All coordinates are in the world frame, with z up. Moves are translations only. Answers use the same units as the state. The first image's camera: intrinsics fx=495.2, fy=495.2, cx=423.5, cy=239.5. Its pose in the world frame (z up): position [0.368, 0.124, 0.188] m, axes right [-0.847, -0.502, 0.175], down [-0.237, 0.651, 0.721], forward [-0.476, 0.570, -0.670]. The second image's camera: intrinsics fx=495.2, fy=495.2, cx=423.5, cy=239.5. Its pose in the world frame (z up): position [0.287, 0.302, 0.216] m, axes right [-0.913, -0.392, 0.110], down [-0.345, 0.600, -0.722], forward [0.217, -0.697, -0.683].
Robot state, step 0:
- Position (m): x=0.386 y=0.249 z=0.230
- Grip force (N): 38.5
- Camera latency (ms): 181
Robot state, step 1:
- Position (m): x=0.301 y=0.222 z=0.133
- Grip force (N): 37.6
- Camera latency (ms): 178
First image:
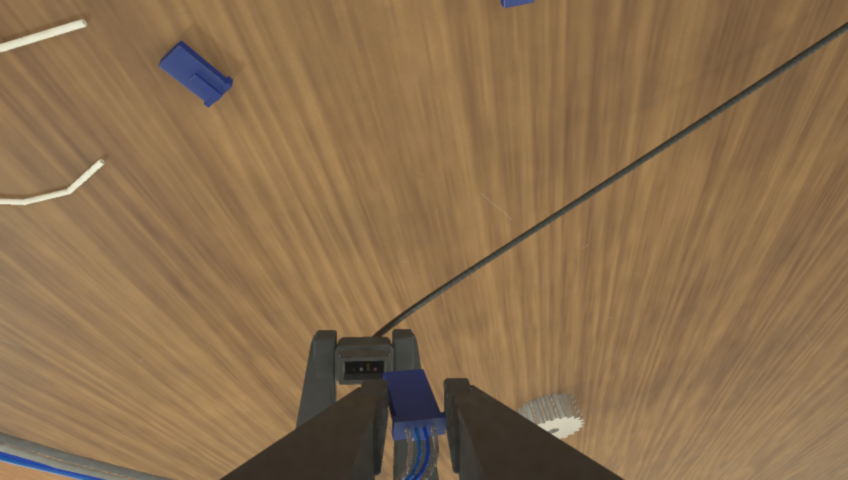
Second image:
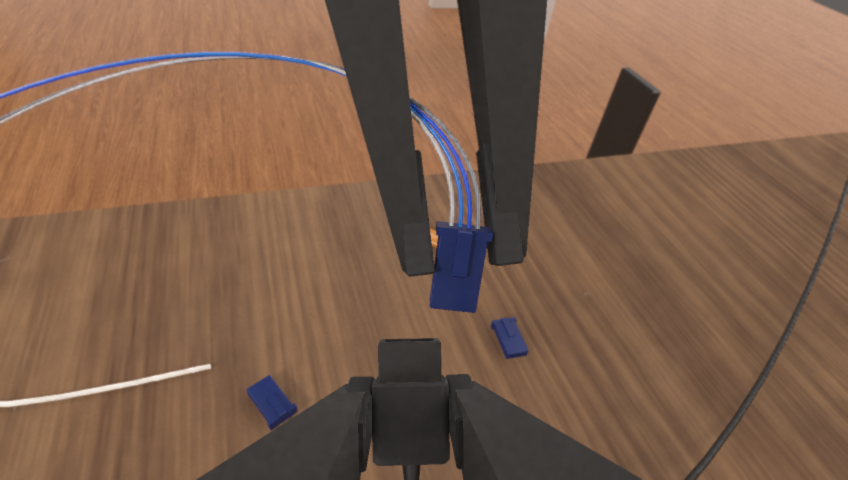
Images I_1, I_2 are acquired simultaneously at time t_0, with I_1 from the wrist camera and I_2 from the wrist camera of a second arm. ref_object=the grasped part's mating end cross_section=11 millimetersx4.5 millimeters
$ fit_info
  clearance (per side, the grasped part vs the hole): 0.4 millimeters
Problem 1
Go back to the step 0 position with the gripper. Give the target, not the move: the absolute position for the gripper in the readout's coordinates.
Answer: x=0.386 y=0.249 z=0.230
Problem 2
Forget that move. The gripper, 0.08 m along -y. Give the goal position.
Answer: x=0.301 y=0.142 z=0.133
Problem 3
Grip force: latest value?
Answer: 37.6 N
